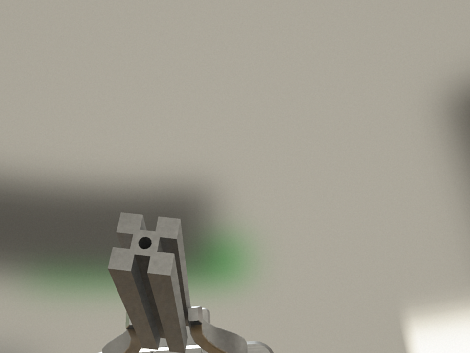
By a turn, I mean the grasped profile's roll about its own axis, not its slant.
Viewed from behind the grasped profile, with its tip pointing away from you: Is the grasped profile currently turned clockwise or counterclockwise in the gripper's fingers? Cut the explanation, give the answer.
counterclockwise
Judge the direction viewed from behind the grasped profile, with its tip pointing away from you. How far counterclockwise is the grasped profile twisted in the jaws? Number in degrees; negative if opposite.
10
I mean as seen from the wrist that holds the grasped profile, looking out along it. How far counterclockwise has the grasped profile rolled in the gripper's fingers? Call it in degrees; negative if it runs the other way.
10
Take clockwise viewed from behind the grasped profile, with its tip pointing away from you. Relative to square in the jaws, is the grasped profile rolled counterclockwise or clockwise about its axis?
counterclockwise
